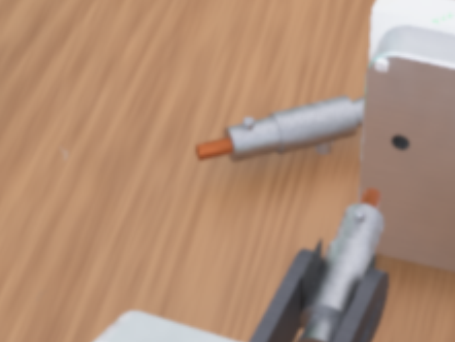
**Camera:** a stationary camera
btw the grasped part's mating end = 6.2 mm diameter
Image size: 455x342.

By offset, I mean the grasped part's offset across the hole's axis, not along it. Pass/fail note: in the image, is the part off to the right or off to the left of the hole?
Off to the left
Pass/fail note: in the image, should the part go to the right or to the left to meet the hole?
To the right
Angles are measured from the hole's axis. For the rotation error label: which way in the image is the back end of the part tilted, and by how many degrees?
Right, 2°
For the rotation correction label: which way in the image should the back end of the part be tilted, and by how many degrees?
Left, 2°
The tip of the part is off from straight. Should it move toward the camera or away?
toward
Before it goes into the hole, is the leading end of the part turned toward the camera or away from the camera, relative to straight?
away
